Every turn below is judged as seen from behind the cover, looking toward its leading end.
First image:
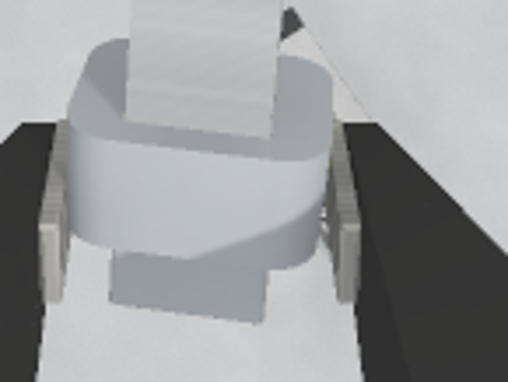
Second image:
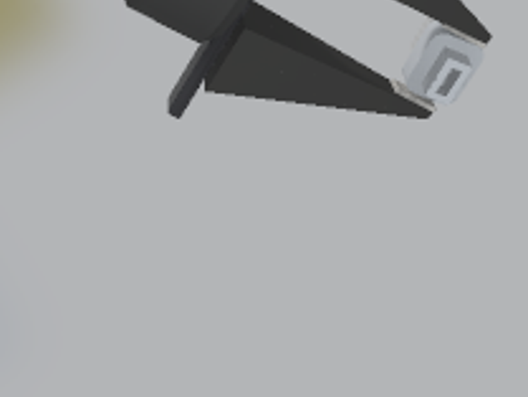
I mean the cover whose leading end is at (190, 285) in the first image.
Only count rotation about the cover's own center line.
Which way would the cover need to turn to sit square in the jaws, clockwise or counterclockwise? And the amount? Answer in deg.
counterclockwise, 7°
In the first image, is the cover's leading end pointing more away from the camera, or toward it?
away
